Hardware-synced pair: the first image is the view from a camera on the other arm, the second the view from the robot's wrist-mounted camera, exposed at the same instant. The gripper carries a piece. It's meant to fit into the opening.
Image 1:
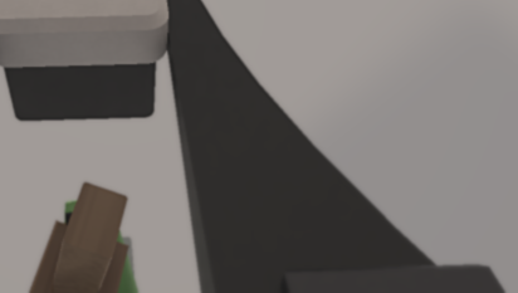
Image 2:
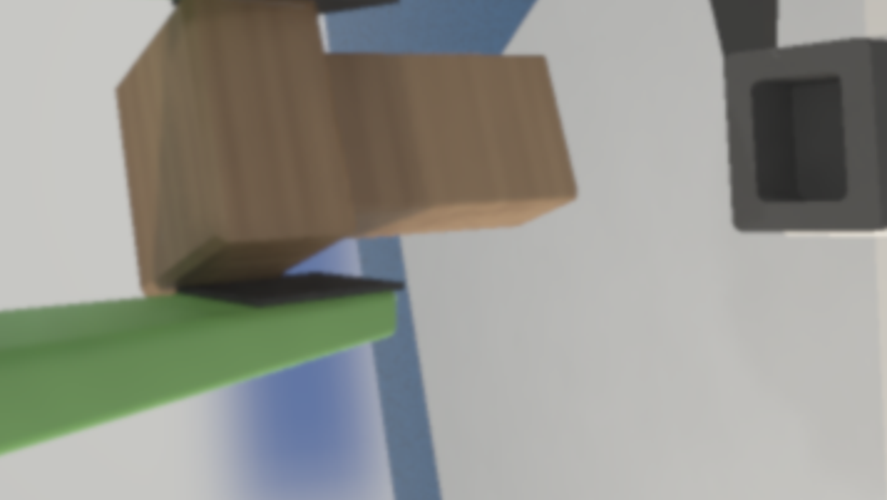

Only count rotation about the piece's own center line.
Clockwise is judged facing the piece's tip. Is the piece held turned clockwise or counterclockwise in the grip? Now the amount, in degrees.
clockwise, 18°
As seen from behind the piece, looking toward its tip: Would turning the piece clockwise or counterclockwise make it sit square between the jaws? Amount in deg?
clockwise, 18°
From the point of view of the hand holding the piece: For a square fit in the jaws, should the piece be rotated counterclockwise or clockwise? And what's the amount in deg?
clockwise, 18°
